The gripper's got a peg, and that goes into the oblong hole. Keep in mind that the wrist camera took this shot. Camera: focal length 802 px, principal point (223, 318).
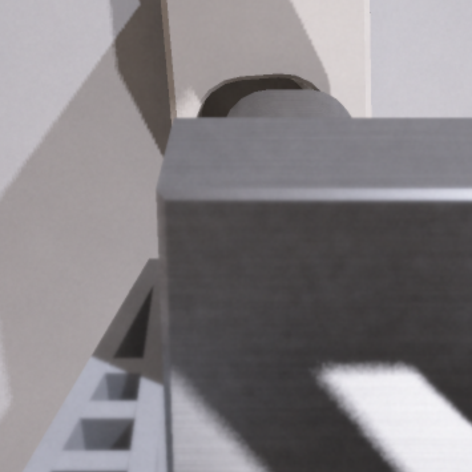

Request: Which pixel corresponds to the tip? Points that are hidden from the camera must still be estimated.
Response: (287, 137)
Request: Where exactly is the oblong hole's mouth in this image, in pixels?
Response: (262, 132)
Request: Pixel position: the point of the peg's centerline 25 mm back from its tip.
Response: (294, 162)
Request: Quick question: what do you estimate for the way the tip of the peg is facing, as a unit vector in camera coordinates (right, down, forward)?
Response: [0.00, -0.44, 0.90]
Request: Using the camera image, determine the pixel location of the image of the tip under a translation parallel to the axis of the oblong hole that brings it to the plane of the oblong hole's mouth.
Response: (284, 133)
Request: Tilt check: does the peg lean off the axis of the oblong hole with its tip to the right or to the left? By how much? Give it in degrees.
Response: 1 degree left
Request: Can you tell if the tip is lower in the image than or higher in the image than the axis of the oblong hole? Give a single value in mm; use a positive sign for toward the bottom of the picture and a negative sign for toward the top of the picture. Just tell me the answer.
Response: 0
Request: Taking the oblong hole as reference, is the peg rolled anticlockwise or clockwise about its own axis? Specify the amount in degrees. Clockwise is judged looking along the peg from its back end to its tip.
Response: 4 degrees clockwise
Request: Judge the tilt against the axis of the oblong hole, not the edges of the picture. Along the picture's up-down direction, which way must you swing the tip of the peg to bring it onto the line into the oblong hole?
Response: Downward
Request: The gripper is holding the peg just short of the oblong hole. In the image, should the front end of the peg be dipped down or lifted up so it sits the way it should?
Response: down
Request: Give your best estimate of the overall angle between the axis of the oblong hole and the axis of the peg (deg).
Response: 8
